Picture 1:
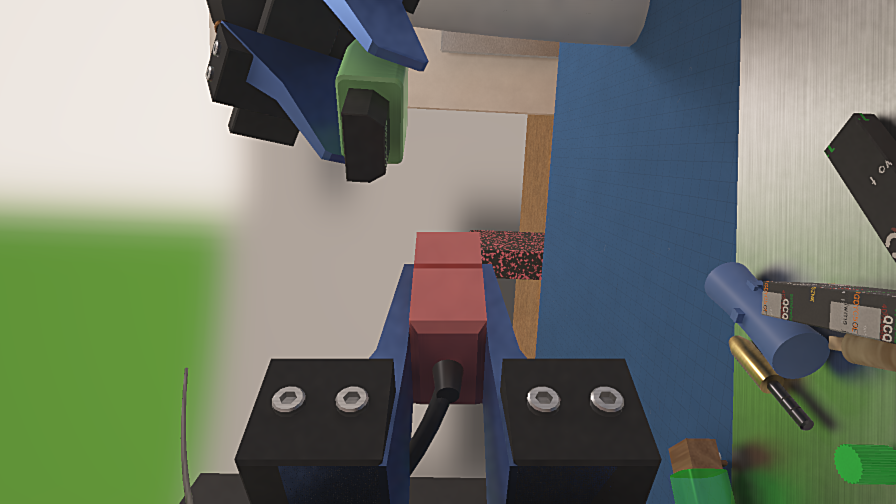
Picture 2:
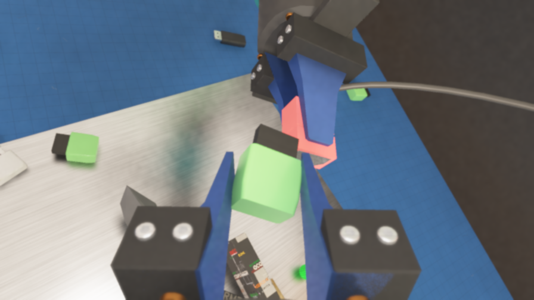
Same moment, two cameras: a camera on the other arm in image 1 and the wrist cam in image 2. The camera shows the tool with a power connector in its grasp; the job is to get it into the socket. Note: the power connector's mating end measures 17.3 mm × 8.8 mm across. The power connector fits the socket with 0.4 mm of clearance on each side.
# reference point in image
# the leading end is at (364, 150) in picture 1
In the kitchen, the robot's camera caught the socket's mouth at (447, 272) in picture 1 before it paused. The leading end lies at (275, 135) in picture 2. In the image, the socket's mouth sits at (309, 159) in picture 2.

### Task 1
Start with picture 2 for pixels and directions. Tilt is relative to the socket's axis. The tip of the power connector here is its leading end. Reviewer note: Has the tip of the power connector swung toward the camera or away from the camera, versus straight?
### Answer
The tip has swung 4° away from the camera.
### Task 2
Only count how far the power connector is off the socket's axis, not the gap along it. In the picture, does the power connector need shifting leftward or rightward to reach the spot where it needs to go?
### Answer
It needs shifting rightward.
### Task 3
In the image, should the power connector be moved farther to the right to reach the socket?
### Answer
Yes
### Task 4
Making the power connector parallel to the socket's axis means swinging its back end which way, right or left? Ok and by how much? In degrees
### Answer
8° right
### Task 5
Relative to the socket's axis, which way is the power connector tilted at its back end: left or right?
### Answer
Left
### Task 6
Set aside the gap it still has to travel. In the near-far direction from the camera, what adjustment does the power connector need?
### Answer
Move it farther from the camera.
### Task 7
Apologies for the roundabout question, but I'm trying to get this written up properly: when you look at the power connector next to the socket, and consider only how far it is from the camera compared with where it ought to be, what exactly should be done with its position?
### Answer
Move it farther from the camera
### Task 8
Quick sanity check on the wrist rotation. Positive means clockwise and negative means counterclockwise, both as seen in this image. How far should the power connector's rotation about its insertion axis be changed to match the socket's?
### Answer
4°
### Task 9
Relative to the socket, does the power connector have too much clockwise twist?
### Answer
No.
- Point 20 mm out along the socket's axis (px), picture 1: (447, 227)
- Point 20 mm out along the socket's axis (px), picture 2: (311, 197)
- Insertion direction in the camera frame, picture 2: [0.01, -0.88, 0.47]
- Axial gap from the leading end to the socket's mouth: 4.3 mm
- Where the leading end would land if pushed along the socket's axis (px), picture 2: (275, 127)
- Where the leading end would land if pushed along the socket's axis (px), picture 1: (361, 159)
